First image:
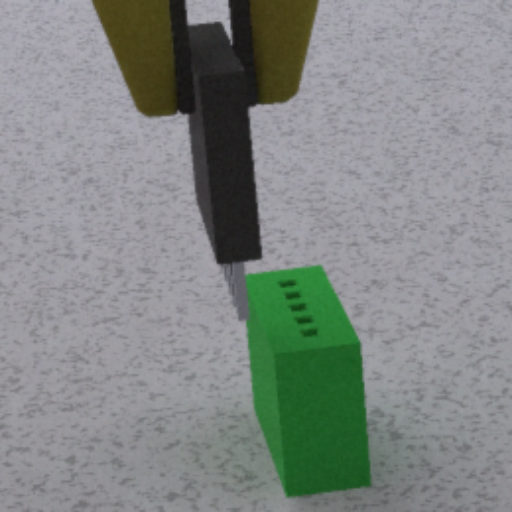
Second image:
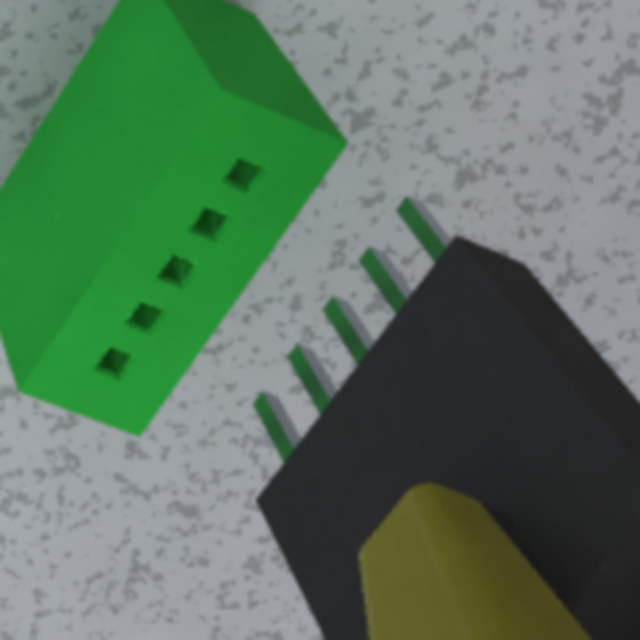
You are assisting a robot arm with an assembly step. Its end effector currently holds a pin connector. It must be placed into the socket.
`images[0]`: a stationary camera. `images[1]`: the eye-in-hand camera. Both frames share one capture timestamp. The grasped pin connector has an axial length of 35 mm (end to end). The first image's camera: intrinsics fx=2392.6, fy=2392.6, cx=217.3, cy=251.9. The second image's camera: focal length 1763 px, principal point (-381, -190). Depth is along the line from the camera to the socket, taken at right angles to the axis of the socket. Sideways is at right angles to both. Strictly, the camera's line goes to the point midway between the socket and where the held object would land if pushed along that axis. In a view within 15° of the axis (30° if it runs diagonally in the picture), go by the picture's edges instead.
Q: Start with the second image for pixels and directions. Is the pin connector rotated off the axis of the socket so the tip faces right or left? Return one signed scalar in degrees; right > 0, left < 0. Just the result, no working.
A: -0.8

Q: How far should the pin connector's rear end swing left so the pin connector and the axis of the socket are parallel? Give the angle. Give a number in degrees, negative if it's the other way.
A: 0.8
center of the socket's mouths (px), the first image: (298, 307)
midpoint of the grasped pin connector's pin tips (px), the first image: (234, 291)
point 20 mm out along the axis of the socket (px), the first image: (287, 173)
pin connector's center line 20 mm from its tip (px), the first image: (221, 155)
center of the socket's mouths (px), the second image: (178, 271)
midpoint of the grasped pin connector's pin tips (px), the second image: (335, 305)
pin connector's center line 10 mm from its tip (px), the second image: (389, 390)
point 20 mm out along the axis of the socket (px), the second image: (265, 443)
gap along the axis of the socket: 0.54 cm
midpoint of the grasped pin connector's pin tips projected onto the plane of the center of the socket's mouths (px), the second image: (309, 263)
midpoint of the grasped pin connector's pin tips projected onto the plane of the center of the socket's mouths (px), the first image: (237, 328)

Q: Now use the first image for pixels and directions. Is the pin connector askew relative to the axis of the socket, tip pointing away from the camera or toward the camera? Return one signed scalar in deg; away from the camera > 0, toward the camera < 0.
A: 0.7

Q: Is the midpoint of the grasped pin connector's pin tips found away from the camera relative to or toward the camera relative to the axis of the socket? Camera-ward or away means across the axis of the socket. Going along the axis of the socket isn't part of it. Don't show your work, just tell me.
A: toward

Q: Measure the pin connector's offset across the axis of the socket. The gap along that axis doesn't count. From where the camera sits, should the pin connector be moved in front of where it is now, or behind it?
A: behind
